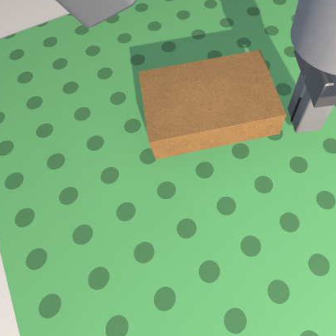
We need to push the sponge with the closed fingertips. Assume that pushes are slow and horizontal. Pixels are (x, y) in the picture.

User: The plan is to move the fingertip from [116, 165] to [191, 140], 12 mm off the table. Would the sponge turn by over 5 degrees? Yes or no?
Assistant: Yes
